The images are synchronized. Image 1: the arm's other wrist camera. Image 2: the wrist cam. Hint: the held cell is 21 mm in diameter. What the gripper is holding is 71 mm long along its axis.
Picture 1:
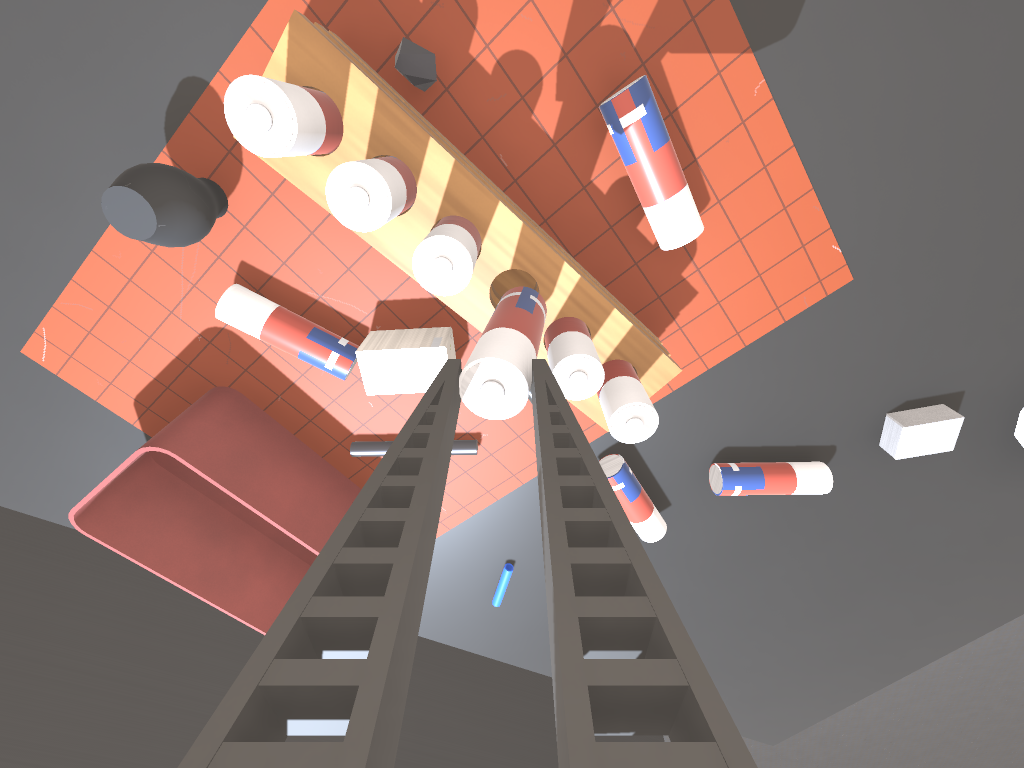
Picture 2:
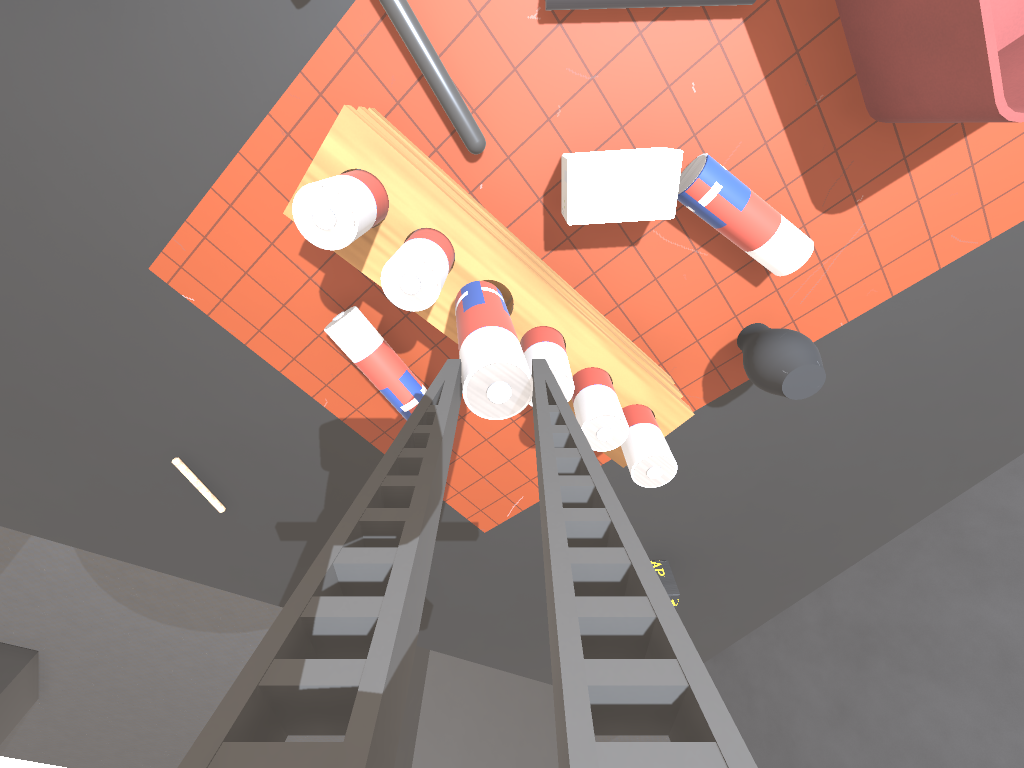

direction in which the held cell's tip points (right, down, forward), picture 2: [-0.14, -0.52, 0.84]
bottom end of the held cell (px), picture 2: (479, 304)

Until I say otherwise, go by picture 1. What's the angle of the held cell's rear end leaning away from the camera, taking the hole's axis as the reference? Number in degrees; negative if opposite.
-0.8
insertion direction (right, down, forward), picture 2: [0.00, -0.52, 0.86]
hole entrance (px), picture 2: (488, 304)
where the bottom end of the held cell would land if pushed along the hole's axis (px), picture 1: (522, 302)
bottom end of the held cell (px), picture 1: (522, 310)
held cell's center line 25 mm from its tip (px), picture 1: (514, 332)
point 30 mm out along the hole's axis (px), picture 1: (514, 318)

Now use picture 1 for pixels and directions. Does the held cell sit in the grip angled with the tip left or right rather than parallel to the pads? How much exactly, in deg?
8.3 degrees right
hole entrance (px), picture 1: (514, 294)

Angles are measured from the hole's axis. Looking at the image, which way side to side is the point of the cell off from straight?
Right

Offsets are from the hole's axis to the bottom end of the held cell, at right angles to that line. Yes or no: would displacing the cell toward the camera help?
Yes

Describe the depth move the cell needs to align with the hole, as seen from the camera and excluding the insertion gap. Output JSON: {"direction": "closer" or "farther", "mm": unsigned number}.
{"direction": "closer", "mm": 3.9}
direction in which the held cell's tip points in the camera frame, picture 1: [0.14, -0.48, 0.86]
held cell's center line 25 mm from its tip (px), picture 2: (484, 328)

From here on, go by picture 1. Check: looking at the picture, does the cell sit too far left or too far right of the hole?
Too far right

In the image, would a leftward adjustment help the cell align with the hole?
Yes
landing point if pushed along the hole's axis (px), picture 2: (480, 296)
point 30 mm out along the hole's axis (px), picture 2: (485, 331)

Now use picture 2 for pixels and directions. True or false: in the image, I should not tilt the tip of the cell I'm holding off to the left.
True

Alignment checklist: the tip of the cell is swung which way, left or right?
left
